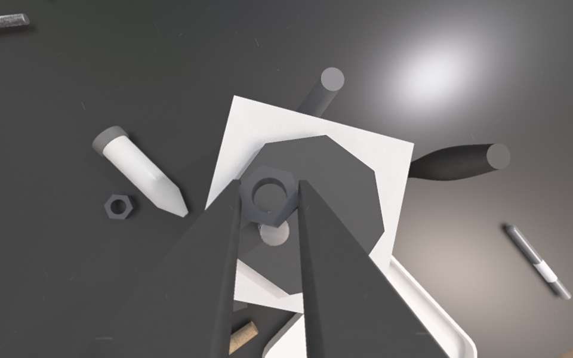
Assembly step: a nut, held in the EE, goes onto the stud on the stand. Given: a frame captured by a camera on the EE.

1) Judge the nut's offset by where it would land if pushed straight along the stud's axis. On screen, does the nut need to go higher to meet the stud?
No
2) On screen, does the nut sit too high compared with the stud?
Yes
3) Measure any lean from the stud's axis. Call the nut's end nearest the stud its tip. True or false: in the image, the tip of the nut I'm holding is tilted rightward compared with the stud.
True
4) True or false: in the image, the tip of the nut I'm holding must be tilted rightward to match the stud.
False
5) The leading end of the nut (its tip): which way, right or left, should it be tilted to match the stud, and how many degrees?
Left, 6°
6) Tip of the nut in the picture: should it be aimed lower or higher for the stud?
higher
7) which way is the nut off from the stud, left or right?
left
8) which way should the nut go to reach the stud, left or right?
right
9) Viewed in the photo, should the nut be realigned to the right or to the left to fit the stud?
Right
